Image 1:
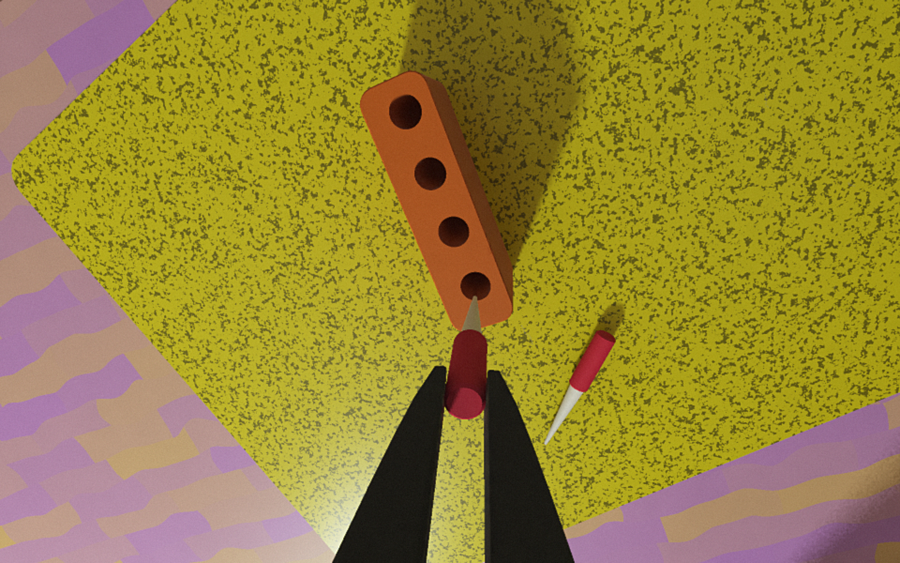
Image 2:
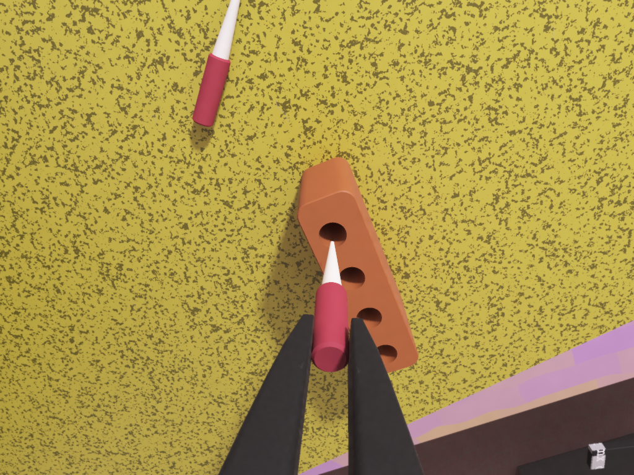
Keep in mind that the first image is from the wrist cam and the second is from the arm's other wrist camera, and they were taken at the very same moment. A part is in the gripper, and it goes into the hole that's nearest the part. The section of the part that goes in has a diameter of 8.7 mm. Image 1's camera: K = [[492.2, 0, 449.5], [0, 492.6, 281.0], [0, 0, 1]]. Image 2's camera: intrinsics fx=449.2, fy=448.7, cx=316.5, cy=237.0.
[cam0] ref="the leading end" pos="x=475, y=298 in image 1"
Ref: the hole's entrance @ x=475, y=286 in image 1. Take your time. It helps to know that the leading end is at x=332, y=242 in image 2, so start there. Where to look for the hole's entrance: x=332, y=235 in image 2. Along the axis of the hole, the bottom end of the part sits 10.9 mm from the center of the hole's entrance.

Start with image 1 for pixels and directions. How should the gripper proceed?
It's lined up and straight, so push it straight in.
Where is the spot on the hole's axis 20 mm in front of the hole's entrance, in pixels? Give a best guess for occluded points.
x=472, y=302
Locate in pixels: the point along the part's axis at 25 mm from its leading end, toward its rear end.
x=472, y=321
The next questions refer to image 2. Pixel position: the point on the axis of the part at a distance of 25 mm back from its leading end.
x=331, y=269
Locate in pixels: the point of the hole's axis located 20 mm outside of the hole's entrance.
x=333, y=254
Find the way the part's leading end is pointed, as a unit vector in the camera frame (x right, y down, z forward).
[0.04, -0.43, 0.90]
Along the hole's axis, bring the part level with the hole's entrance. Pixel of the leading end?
x=331, y=232
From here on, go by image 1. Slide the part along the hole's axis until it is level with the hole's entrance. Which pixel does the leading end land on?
x=476, y=289
